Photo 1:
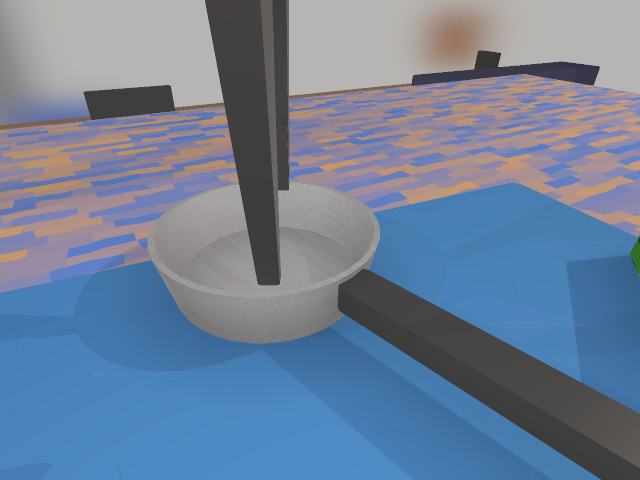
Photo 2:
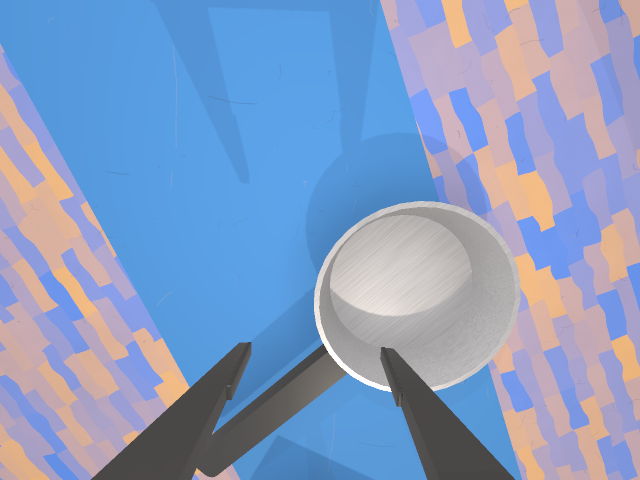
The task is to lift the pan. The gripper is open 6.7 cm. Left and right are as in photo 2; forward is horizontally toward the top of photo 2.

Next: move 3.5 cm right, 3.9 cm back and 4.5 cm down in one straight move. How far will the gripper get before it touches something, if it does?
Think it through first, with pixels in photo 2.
Path of the gripper's tip: [316, 350] to [365, 360]
Height above the table: 7.3 cm to 2.8 cm
After 6.2 cm, a finger hits the pan at [314, 363].
Answer: About 6.2 cm

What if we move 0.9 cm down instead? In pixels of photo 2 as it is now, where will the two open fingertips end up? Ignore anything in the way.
[256, 337] and [376, 342]

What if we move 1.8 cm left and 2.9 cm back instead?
[221, 395] and [345, 400]
